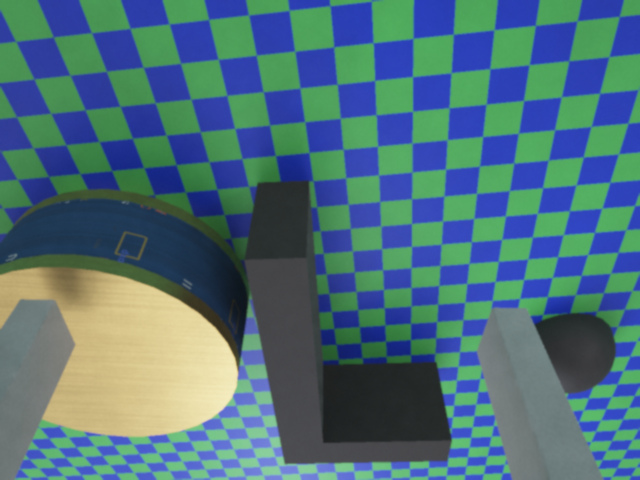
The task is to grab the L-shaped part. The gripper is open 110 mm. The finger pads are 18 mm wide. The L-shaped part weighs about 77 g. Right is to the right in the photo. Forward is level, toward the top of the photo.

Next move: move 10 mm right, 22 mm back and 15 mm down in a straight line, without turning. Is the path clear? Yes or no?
No
